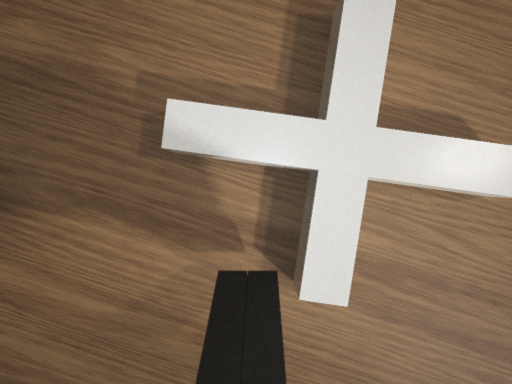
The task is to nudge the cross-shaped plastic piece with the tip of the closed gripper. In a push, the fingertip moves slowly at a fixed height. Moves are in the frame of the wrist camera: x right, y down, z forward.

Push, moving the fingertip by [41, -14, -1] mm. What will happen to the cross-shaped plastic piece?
It slides, and turns counterclockwise by about 20° (seen from above).

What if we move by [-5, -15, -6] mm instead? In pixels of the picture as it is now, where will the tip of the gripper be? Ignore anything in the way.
[234, 245]

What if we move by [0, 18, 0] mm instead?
[248, 318]

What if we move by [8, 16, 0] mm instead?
[266, 313]

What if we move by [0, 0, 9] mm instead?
[248, 271]
